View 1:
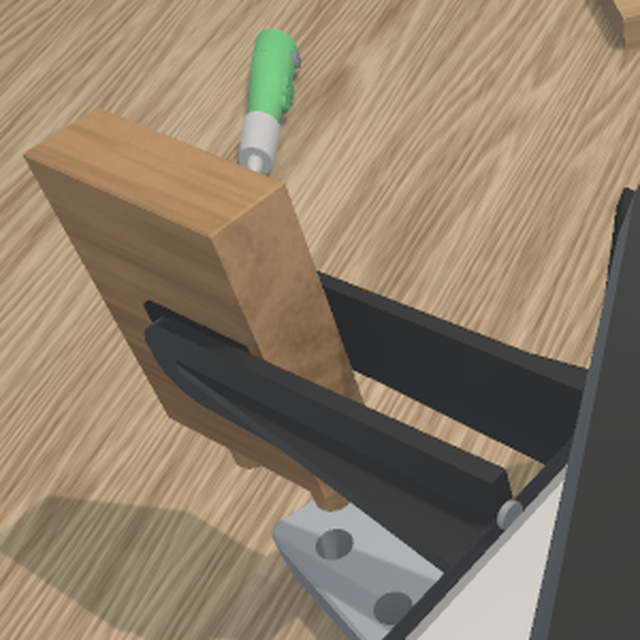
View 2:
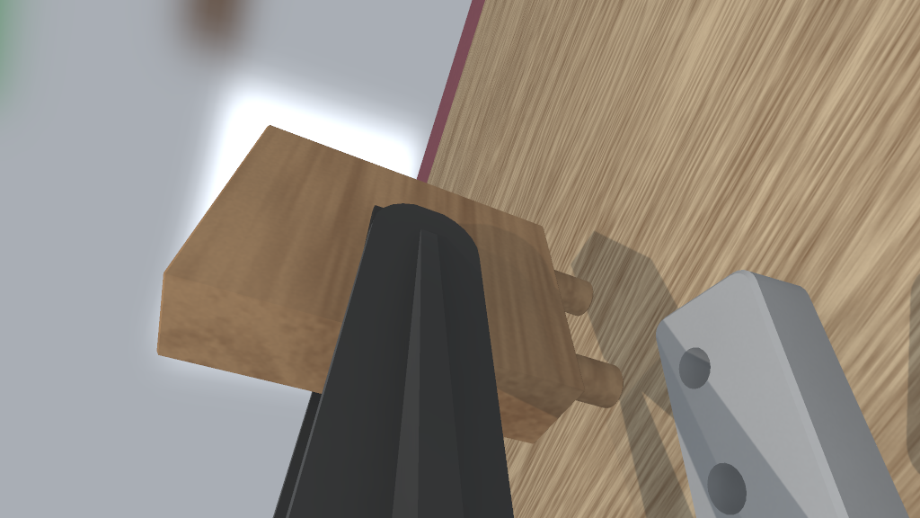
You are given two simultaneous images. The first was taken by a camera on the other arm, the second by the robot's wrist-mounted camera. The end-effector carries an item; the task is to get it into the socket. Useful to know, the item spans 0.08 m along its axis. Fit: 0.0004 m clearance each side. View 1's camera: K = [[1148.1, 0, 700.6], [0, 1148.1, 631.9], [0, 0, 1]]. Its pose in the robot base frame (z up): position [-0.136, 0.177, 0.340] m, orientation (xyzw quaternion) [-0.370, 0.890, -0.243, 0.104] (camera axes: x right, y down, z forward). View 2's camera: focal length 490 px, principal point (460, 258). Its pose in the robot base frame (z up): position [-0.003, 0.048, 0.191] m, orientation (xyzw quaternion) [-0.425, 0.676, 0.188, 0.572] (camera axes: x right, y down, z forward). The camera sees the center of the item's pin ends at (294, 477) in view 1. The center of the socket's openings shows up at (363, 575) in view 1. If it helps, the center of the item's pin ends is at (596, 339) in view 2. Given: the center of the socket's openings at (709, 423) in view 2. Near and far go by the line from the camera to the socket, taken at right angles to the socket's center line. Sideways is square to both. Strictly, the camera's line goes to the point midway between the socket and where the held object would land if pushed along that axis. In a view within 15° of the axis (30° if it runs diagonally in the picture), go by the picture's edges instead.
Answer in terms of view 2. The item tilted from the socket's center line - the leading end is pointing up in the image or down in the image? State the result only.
Down

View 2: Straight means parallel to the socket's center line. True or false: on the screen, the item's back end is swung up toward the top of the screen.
True

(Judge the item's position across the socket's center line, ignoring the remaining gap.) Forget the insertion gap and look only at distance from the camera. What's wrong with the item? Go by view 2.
Too far from the camera.

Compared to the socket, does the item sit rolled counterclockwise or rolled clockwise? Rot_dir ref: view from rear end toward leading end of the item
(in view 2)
Counterclockwise

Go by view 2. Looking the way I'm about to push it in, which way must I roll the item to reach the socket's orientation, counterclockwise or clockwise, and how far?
Clockwise, 15°.

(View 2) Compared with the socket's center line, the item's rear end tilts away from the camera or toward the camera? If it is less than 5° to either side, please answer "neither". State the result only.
neither
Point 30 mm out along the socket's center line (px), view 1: (328, 501)
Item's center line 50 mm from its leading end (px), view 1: (213, 303)
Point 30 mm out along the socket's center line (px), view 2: (589, 402)
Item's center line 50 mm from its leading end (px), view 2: (379, 271)
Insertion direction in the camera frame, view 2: [0.93, 0.23, 0.28]
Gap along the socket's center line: 25.2 mm
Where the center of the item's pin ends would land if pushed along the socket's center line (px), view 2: (688, 359)
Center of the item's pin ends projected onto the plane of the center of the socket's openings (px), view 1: (325, 540)
